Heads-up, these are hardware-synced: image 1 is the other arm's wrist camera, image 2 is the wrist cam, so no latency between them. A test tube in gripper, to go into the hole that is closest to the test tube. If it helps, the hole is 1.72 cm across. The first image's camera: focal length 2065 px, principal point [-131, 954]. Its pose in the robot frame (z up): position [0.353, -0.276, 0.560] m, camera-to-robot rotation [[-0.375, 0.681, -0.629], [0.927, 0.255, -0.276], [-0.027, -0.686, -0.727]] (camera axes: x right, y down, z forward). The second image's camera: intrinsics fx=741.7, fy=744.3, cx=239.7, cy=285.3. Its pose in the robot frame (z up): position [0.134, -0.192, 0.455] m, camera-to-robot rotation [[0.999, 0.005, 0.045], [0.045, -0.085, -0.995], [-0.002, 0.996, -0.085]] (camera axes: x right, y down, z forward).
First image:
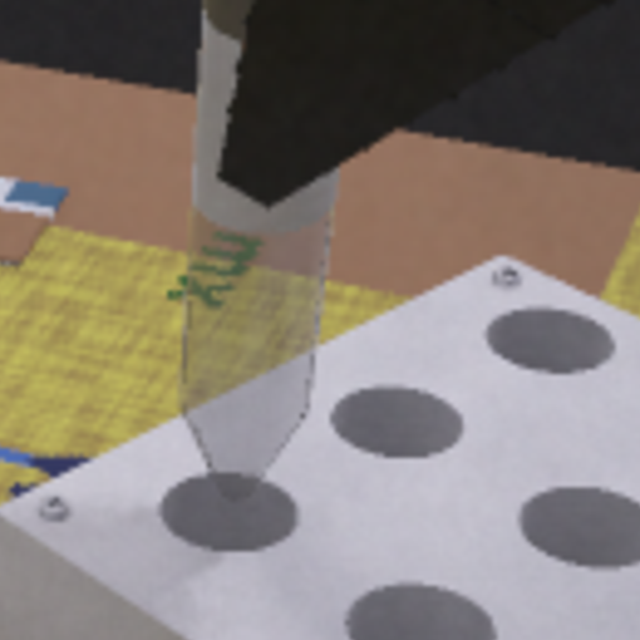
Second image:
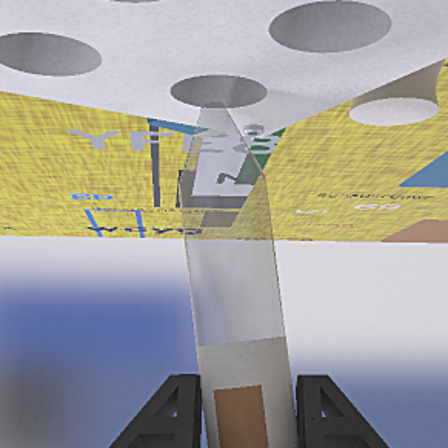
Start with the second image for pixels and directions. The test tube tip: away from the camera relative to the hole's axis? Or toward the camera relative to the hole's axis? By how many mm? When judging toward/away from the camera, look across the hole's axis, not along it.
0 mm
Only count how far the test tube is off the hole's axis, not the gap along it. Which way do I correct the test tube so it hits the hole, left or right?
right
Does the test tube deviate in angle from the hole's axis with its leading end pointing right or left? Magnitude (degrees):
Left, 7 deg
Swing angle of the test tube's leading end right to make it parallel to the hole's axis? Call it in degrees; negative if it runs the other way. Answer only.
7
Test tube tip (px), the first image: [235, 490]
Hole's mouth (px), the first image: [229, 511]
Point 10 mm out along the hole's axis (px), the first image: [237, 442]
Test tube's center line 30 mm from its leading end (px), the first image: [255, 283]
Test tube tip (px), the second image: [212, 105]
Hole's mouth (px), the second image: [218, 92]
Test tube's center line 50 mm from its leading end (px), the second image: [247, 391]
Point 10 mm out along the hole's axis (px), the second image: [218, 148]
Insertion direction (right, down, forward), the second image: [0.00, -1.00, 0.08]
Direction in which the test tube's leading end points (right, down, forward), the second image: [-0.12, -0.99, 0.08]
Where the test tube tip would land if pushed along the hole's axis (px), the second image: [212, 92]
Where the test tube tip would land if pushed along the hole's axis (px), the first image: [233, 507]
